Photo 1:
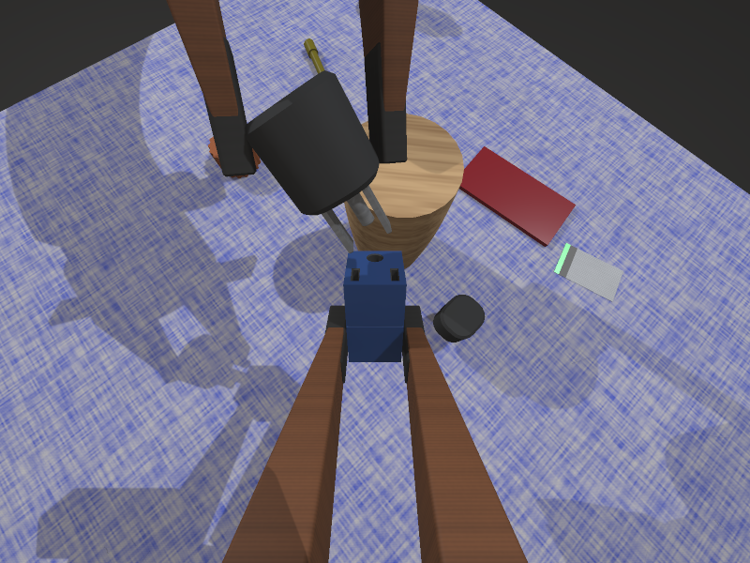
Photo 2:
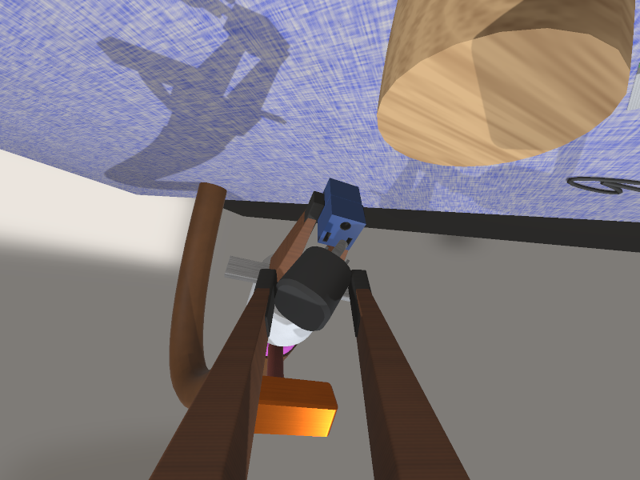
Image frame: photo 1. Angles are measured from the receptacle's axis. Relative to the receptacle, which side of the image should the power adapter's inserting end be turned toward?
Left
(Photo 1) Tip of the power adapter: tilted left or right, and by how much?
Right by 29°
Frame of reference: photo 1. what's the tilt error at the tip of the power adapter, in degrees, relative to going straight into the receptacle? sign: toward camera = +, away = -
-4°
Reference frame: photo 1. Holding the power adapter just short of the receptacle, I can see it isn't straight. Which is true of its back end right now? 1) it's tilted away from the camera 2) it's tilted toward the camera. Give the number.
2
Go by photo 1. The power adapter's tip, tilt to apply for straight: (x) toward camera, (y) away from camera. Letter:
x
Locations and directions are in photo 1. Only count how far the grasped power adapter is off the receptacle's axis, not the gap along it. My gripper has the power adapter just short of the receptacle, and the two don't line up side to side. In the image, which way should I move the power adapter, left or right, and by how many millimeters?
Right, 1.7 mm
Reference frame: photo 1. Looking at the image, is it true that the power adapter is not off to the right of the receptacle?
Yes
